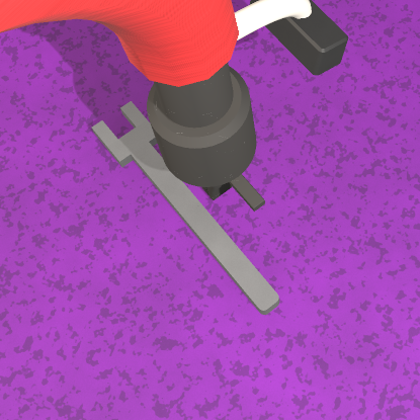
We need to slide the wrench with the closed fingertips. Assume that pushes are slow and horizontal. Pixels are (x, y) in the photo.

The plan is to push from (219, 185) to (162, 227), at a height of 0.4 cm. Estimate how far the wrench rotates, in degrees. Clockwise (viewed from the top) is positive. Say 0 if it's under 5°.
21
